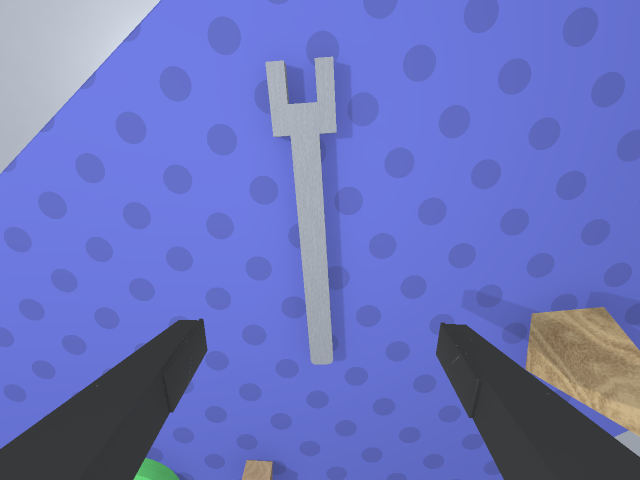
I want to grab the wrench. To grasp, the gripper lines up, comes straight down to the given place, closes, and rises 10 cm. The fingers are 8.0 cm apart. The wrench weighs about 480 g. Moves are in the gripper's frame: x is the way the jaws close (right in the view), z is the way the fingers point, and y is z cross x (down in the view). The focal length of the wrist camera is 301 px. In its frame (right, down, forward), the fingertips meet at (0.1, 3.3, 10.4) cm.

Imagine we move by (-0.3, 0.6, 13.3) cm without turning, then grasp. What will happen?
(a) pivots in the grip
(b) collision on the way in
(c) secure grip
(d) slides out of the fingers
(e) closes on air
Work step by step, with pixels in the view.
Open fingertips: (266, 235) and (370, 237)
Their height above the table: 0.8 cm
Way in: clear.
The fingers overlap it by 0.4 cm from their tips.
Width at the pads: 2.0 cm
Once gripped, the pads press on it about 5° from head-on.
Weight: about 480 g
Center of mass: (311, 220), 1.2 cm horizontally from the middle of where it's gripped
The pads can hold that.
Answer: c

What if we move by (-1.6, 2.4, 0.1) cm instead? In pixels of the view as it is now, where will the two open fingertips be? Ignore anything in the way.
(171, 386) and (385, 390)

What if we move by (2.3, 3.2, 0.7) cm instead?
(277, 392) and (478, 396)

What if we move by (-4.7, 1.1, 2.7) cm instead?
(124, 317) and (305, 320)

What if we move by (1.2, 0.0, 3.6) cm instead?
(261, 287) and (436, 290)

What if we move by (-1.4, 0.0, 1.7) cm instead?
(188, 307) and (388, 310)

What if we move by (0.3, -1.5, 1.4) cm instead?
(223, 276) and (438, 279)

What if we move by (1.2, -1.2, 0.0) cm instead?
(238, 305) and (478, 308)

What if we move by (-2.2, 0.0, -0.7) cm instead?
(129, 346) and (376, 350)
